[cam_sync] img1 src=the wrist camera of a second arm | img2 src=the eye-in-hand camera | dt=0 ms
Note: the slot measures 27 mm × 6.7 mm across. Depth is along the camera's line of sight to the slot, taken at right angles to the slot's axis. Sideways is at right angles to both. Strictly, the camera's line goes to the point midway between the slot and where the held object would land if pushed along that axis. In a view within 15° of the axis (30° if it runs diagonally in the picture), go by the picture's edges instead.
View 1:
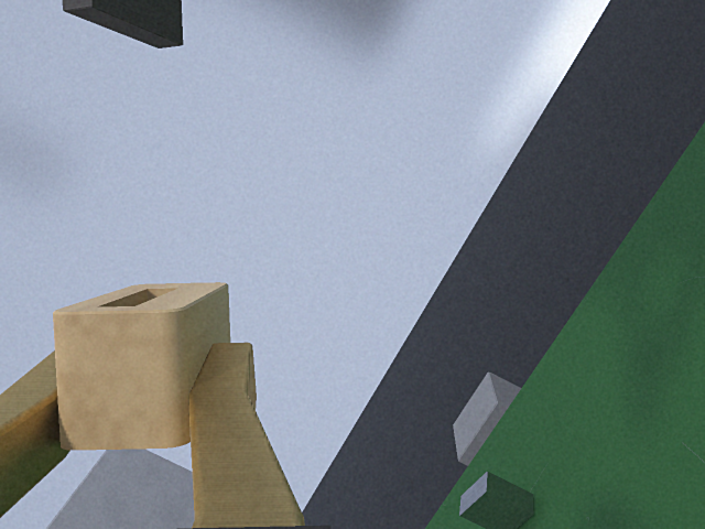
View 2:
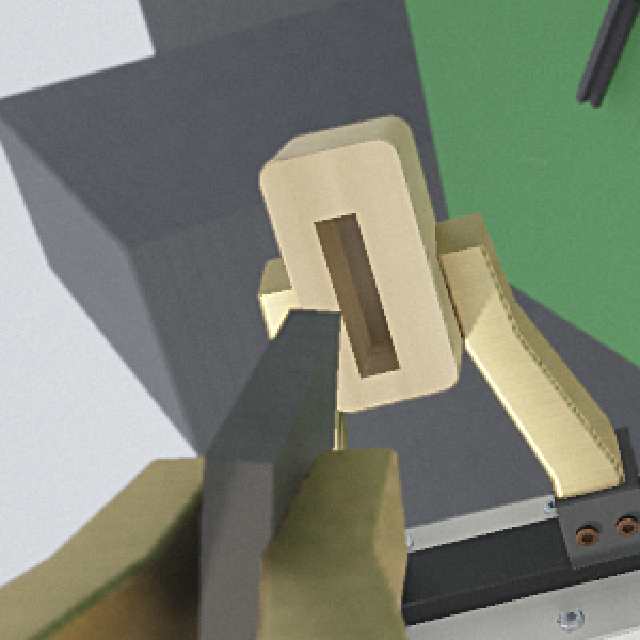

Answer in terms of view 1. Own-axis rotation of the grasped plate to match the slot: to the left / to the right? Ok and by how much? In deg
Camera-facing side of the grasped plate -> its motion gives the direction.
Right, 19 degrees

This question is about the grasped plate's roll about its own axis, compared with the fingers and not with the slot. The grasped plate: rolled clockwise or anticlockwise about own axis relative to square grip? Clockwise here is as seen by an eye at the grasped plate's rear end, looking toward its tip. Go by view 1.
Clockwise

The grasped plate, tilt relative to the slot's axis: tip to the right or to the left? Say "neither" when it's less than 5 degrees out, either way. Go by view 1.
neither

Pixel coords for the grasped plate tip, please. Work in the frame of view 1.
(128, 30)

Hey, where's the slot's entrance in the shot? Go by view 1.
(141, 296)

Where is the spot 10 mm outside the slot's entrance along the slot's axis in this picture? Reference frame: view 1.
(139, 244)

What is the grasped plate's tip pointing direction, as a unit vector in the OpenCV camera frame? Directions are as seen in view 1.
[0.02, 1.00, 0.08]

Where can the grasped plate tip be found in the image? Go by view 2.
(311, 411)

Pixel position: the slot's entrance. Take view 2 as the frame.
(358, 297)

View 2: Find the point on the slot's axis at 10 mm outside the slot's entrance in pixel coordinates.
(350, 315)

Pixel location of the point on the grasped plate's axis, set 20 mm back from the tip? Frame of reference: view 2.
(282, 480)

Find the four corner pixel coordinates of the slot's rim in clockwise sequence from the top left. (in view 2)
(313, 222), (355, 212), (400, 369), (360, 378)

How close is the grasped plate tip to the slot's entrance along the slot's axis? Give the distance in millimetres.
50 mm

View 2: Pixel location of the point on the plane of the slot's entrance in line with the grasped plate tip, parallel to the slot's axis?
(358, 297)

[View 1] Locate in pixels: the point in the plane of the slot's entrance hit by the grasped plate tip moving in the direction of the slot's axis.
(141, 296)
